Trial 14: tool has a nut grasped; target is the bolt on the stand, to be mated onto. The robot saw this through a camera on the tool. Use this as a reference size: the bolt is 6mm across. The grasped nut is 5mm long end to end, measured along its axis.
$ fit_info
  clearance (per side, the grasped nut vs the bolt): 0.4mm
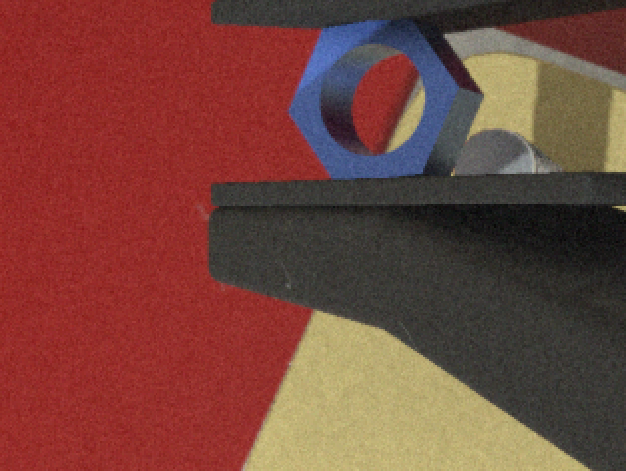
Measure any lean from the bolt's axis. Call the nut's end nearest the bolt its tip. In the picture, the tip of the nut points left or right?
right
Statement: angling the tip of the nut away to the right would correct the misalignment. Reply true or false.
false
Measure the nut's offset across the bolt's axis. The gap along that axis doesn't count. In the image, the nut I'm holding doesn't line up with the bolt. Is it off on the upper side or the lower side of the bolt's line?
upper
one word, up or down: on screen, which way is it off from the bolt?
up
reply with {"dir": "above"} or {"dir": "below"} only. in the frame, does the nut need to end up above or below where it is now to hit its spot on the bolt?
{"dir": "below"}
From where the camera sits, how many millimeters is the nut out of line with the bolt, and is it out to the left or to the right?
2.1 mm, to the left
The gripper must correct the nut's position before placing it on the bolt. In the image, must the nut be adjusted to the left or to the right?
To the right
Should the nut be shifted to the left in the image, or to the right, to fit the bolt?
It should be shifted to the right.
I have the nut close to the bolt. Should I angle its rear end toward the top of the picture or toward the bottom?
Top
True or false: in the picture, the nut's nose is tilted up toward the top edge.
True
